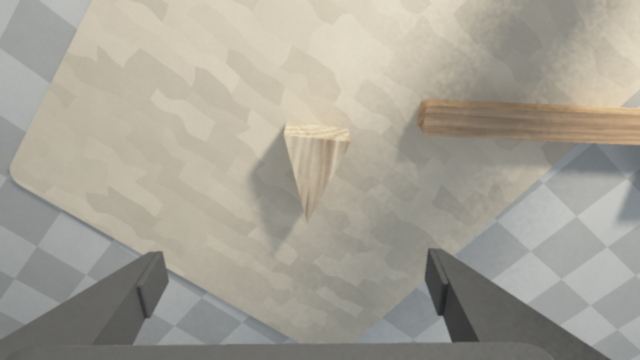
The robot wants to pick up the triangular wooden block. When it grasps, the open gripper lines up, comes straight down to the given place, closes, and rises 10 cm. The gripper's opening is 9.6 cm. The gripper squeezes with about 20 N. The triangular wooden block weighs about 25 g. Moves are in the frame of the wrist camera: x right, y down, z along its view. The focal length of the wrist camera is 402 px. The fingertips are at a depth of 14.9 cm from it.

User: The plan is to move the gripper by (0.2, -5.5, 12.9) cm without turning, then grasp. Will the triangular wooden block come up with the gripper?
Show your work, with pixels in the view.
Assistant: Open fingertips: (240, 146) and (379, 145)
Their height above the table: 2.0 cm
Way in: clear.
The fingers overlap it by 0.8 cm from their tips.
Width at the pads: 4.3 cm
Once gripped, the pads press on it about 5° from head-on.
Weight: about 25 g
Center of mass: (314, 160), 1.5 cm horizontally from the middle of where it's gripped
The pads can hold that.
Answer: Yes.

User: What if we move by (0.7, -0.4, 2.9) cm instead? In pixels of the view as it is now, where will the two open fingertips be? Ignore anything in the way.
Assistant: (207, 242) and (425, 240)

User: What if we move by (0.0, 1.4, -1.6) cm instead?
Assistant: (147, 318) and (439, 316)

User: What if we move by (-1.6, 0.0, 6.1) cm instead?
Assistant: (180, 241) and (364, 239)

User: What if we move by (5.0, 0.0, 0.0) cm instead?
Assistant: (300, 266) and (560, 263)
